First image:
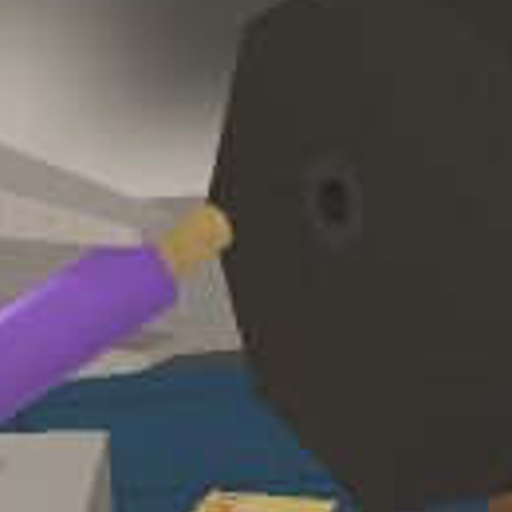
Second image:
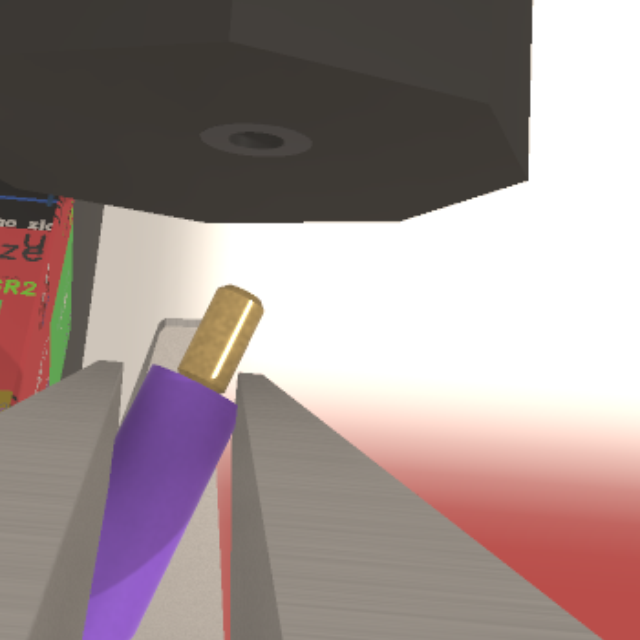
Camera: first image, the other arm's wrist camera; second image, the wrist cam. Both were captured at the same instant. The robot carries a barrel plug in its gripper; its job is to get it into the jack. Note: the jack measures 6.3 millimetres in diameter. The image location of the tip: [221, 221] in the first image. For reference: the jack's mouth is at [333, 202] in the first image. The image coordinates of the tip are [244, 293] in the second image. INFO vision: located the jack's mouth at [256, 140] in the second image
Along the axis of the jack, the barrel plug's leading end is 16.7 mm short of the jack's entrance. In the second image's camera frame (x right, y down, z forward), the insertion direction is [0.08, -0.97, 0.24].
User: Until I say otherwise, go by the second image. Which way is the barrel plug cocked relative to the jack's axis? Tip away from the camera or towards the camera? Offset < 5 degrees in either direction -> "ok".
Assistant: ok

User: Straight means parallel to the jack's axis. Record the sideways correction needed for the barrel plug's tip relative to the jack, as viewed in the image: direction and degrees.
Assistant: Left, 22°

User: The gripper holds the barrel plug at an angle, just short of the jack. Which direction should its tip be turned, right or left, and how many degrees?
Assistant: Left, 22 degrees

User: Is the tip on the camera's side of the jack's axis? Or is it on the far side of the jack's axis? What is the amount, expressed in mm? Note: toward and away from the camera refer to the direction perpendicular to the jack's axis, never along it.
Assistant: Far side, 0.1 mm

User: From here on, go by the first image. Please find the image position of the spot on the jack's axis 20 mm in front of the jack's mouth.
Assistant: [197, 225]

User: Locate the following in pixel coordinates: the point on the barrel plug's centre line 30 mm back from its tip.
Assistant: [15, 355]

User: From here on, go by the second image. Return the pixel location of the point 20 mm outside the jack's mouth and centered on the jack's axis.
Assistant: [241, 324]

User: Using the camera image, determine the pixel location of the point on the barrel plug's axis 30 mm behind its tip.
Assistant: [112, 559]

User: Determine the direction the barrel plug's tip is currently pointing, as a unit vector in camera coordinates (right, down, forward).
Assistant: [0.45, -0.87, 0.22]

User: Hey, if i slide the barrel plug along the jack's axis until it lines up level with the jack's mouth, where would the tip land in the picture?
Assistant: [256, 140]

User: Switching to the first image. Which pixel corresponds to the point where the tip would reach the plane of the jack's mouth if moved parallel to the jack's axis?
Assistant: [334, 202]

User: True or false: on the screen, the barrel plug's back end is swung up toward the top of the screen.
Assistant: False
